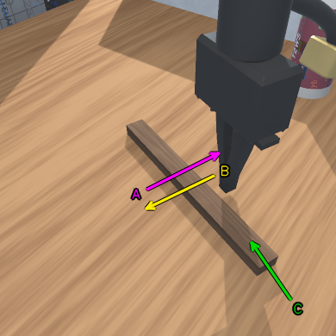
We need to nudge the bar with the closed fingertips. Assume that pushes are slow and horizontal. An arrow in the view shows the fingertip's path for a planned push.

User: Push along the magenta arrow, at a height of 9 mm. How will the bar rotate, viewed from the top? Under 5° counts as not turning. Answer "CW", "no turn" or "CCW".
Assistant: CW
